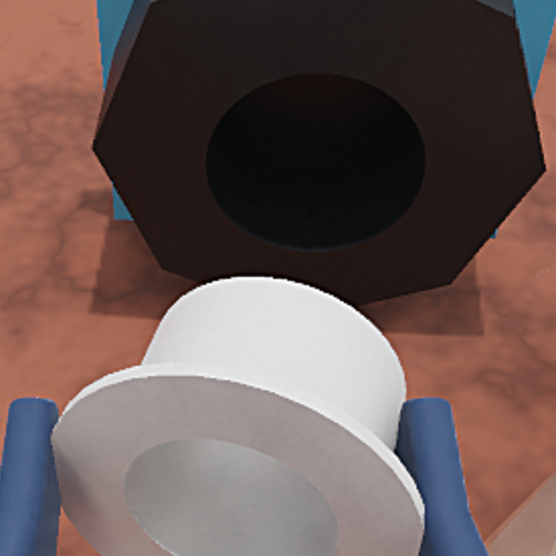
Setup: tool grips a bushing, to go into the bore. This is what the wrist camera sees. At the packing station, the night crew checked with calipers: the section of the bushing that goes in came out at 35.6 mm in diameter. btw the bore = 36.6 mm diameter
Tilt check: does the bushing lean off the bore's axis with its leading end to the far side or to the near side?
far side
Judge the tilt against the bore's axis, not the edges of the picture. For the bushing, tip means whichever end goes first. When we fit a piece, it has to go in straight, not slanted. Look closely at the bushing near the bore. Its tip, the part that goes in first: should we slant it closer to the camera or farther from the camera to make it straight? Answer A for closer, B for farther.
A
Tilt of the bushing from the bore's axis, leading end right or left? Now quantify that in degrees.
12 degrees right
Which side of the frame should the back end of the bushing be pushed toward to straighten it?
Right
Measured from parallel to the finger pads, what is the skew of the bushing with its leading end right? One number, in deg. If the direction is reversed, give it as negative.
16
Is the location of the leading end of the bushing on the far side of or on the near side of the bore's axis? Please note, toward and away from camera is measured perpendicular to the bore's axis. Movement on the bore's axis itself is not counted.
near side
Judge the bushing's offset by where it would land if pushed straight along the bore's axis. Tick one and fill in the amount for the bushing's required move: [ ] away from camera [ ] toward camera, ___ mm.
Away from camera, 2.2 mm
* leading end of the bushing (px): [277, 378]
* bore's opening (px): [314, 169]
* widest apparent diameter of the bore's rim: 219 px
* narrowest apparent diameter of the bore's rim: 177 px
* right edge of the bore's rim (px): [424, 171]
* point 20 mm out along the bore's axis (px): [312, 250]
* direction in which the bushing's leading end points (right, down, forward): [0.28, -0.72, 0.63]
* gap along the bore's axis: 48.7 mm
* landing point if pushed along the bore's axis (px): [287, 158]
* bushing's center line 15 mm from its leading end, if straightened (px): [272, 465]
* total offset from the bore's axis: 5.0 mm
